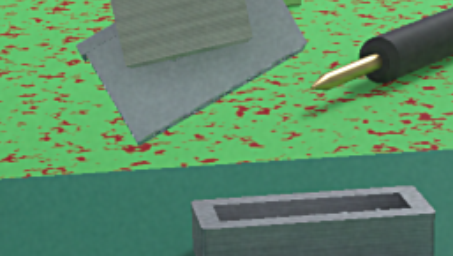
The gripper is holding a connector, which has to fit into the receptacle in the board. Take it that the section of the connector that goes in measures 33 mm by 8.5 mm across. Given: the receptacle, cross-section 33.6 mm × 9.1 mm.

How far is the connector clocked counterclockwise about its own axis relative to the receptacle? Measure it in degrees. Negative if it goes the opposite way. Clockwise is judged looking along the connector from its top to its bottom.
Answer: -1
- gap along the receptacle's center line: 20.2 mm
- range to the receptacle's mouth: 27.7 cm
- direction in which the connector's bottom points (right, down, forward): [0.50, 0.86, 0.03]
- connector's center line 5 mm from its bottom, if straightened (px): (221, 67)
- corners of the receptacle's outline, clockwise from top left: (212, 205), (399, 192), (412, 208), (219, 221)
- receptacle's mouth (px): (311, 206)
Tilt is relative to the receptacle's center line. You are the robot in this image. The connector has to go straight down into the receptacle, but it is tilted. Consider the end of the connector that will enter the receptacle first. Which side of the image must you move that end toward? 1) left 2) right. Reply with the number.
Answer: 1
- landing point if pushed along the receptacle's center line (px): (225, 209)
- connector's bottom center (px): (222, 96)
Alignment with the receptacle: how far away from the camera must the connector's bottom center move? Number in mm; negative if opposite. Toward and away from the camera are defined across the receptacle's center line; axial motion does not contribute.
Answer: 0.5
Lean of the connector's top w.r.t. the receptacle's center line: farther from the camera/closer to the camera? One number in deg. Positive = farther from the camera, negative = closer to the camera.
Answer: 18
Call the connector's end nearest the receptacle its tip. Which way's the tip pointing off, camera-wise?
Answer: Toward the camera.
